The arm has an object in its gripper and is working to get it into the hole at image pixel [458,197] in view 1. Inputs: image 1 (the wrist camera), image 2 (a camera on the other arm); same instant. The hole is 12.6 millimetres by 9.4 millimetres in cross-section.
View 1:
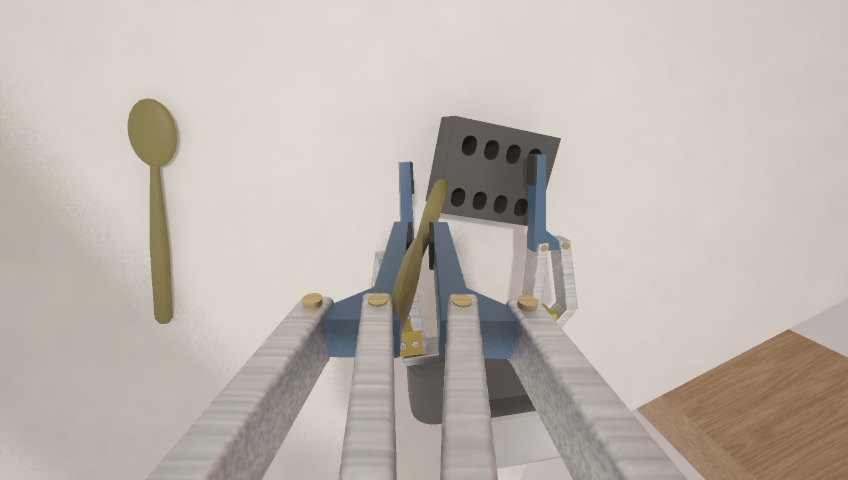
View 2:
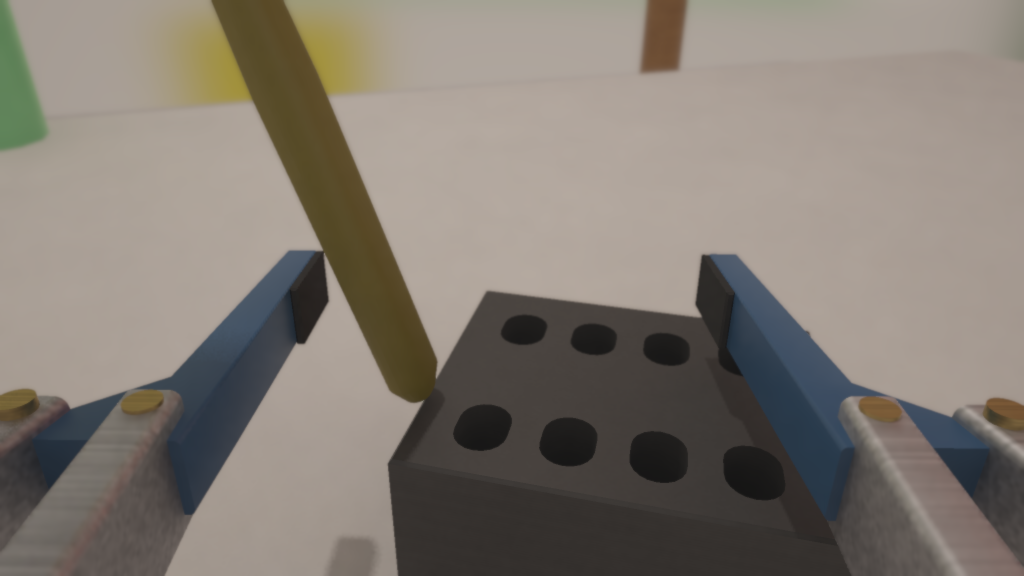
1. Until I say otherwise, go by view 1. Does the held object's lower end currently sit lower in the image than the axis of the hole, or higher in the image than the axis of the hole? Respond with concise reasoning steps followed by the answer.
Leading end at [440, 186], hole at [458, 197]
Gap along the axis ≈ 1.6 mm
Pushed straight in, it lands at [440, 186]
Its miss has a component of 11.5 px toward the top of the picture
Scale that way ≈ 1.53 px/mm
Offset = 11.5 / 1.53 = 7.5 mm
Answer: higher
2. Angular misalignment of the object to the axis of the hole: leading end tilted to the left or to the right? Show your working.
Leading end at [440, 186]
50 mm back along its center line: [433, 207]
If it were straight, that would be at [462, 203]
The difference has a component of 27.4 px to the left
At about 1.92 px/mm, that's 27.4 / 1.92 = 14.3 mm
Its tail end leans asin(14.3 / 50) = 17° that way, so its leading end points to the right
Answer: right
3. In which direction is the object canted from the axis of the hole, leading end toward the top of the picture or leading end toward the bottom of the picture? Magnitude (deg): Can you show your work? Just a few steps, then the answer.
Leading end at [440, 186]
50 mm back along its center line: [433, 207]
If it were straight, that would be at [462, 203]
The difference has a component of 4.4 px toward the bottom of the picture
At about 1.93 px/mm, that's 4.4 / 1.93 = 2.3 mm
Its tail end leans asin(2.3 / 50) = 3° that way, so its leading end points toward the top of the picture
Answer: up, 3°
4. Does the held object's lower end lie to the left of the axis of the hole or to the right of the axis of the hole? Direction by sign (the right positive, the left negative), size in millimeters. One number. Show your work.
Leading end at [440, 186], hole at [458, 197]
Gap along the axis ≈ 1.6 mm
Pushed straight in, it lands at [440, 186]
Its miss has a component of 18.1 px to the left
Scale that way ≈ 1.5 px/mm
Offset = 18.1 / 1.5 = 12.1 mm
Answer: -12.1
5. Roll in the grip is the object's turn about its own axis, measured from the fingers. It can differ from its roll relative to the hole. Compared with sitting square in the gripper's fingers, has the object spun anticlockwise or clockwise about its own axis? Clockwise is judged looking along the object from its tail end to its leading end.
clockwise
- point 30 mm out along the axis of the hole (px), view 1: [471, 207]
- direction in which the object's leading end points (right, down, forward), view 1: [0.13, -0.35, 0.93]
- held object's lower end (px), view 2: [420, 390]
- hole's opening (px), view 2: [483, 426]
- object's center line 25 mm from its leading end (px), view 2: [370, 276]
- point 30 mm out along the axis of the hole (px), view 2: [482, 273]
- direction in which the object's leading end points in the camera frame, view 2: [0.27, 0.83, 0.48]
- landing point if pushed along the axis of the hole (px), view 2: [421, 397]
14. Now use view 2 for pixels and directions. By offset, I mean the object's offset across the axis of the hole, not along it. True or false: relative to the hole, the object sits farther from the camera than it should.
True
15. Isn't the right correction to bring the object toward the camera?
Yes
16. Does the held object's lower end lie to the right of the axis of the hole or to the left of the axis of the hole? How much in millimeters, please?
left, 10.9 mm
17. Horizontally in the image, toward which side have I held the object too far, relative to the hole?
The left.
